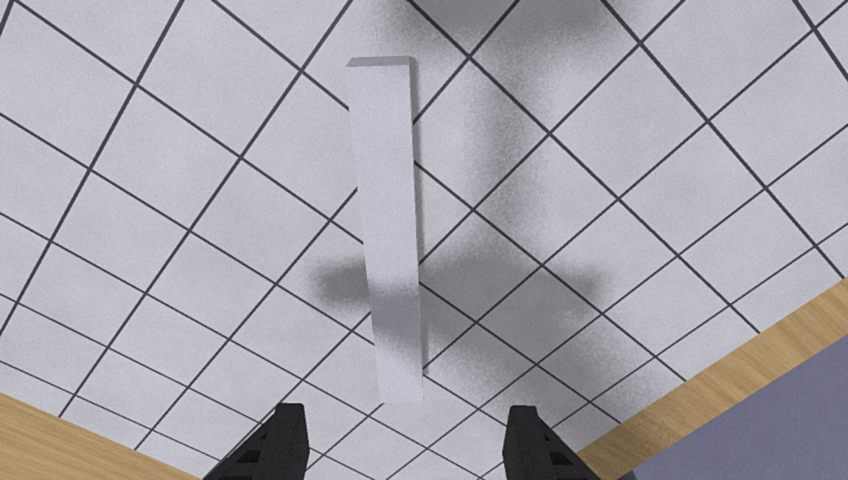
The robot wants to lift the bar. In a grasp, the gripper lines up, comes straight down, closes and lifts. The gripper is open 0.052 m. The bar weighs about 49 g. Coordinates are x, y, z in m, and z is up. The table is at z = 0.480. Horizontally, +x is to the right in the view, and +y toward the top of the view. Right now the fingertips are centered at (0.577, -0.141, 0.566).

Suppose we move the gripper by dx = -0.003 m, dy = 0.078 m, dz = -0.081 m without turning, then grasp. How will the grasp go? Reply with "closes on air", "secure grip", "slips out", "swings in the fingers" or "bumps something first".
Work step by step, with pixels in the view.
Open fingertips: (319, 62) and (476, 67)
Their height above the table: 0.005 m
Way in: clear.
The fingers overlap it by 0.015 m from their tips.
Width at the pads: 0.019 m
Once gripped, the pads press on it head-on.
Weight: about 49 g
Center of mass: (392, 254), 0.069 m horizontally from the middle of where it's gripped
The pads can hold that.
Answer: secure grip

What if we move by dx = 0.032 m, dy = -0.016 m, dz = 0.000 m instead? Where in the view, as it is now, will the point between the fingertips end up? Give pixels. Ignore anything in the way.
(522, 465)

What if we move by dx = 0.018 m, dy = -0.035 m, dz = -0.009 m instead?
(466, 477)
